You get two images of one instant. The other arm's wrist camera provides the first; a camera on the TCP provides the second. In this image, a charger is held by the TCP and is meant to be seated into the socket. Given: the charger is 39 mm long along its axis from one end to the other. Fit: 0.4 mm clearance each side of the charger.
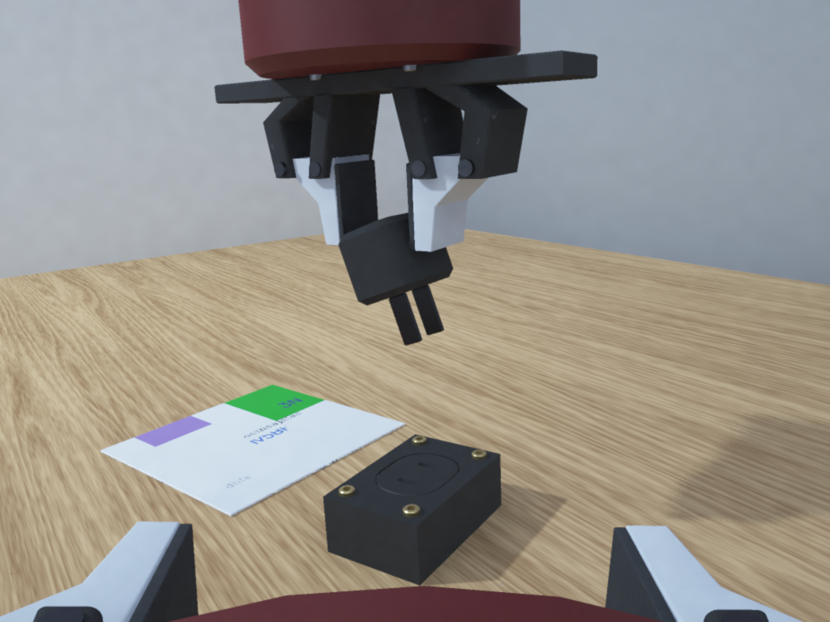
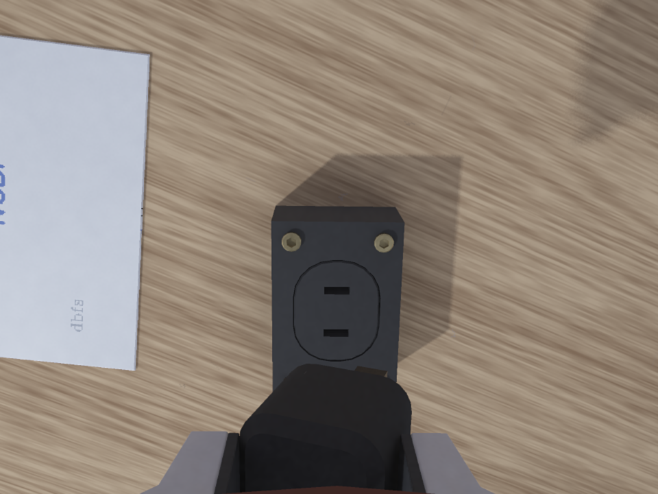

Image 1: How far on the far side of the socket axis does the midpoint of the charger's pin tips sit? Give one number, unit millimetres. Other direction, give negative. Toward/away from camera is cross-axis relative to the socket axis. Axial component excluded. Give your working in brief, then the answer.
Image 1: tip at [425, 338], socket at [417, 473]
Image 2: tip at [371, 399], socket at [336, 312]
Let g be the gap along the axis, d the offset away from image 1's camera, and s the offset to the right in image 1
s ≈ 4.6 mm
In image 1 it looks 41.5 mm out along the axis: 0.89 g + 0.46 d = 41.5
In image 2 it looks 18.5 mm out along the axis: 0.37 g - 0.82 d - 0.44 s = 18.5
Solving: g = 48.3 mm, d = -3.2 mm
Answer: -3.2
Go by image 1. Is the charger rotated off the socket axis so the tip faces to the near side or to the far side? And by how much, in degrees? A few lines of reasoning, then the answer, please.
If it were straight, the charger would be seen about 73° from end-on
It's seen about 86° from end-on
Its rear end leans 86 - 73 = 13° to the far side, so its tip points to the near side
Answer: near side, 13°
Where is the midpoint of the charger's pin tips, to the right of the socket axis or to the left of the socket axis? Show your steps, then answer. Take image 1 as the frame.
Tip at [425, 338], socket at [417, 473]
Gap along the axis ≈ 48.4 mm
Pushed straight in, it lands at [431, 477]
Its miss has a component of 13.7 px right
Scale that way ≈ 2.98 px/mm
Offset = 13.7 / 2.98 = 4.6 mm
Answer: right
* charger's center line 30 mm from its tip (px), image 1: [393, 248]
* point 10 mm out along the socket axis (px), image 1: [416, 445]
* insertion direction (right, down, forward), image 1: [0.05, 0.97, 0.25]
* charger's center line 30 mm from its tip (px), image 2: [322, 482]
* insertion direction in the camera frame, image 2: [-0.02, -0.27, 0.96]
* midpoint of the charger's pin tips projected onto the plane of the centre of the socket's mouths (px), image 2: [356, 312]
